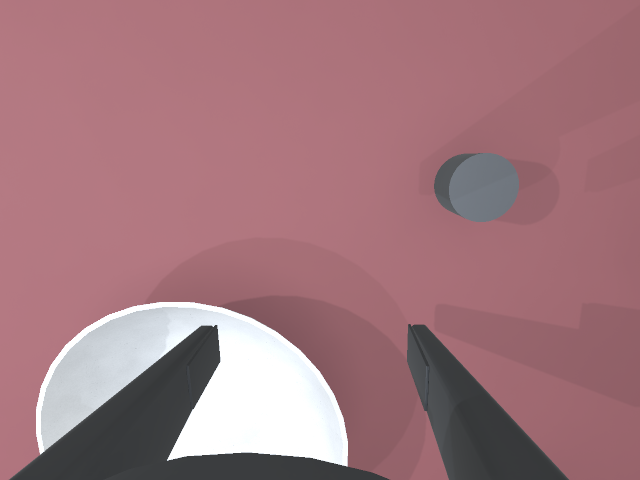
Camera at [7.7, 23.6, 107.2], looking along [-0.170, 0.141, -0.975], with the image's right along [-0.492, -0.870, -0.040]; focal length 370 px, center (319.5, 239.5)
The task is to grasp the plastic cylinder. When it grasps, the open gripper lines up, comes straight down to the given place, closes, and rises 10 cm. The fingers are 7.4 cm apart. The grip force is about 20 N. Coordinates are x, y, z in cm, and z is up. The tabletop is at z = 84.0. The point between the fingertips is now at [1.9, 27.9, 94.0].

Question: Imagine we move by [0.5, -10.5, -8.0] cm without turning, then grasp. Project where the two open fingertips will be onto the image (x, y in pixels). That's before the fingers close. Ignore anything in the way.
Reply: [412, 186] and [546, 183]

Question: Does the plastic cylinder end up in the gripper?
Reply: Yes.

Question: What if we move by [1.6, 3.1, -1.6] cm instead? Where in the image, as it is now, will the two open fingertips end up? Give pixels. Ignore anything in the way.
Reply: [153, 325] and [320, 325]

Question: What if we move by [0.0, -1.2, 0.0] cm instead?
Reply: [244, 330] and [435, 329]

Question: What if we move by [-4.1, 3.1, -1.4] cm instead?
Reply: [219, 428] and [380, 429]

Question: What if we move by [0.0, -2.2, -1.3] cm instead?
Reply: [272, 305] and [450, 304]

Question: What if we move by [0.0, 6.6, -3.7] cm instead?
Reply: [134, 363] and [276, 363]

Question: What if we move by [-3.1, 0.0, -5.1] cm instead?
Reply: [278, 344] and [415, 343]
